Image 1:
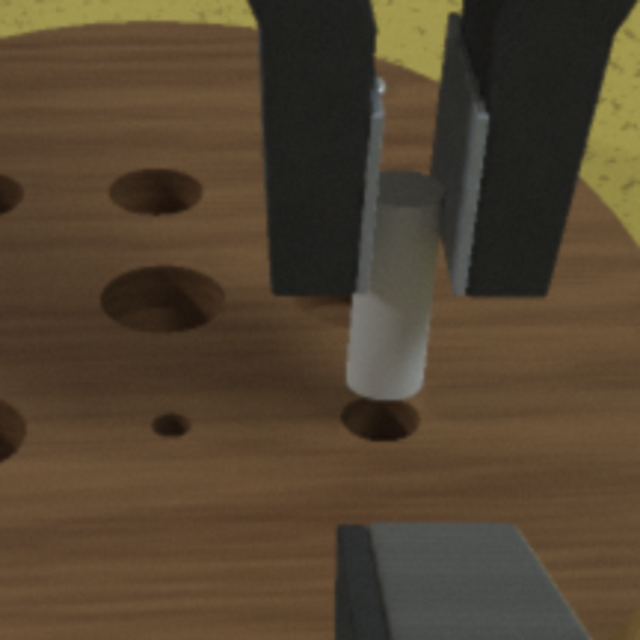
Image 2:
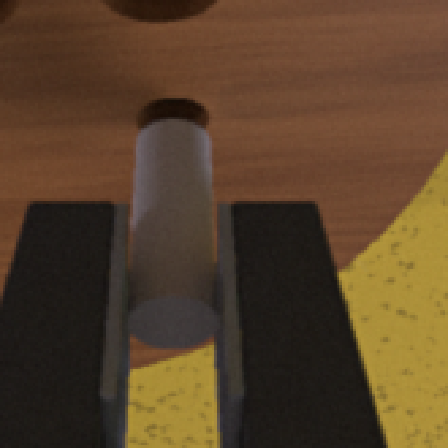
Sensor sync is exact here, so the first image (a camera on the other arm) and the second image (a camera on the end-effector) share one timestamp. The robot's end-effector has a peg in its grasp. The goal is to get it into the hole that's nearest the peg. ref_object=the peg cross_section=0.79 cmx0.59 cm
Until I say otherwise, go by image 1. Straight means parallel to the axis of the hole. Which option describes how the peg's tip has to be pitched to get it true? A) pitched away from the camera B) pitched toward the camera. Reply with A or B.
A

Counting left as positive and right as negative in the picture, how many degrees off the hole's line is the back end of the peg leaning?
2°

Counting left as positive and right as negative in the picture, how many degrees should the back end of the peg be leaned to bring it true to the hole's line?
-2°

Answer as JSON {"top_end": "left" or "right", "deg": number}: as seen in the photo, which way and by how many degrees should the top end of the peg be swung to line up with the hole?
{"top_end": "right", "deg": 2}

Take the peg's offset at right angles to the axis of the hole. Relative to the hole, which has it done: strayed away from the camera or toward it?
away
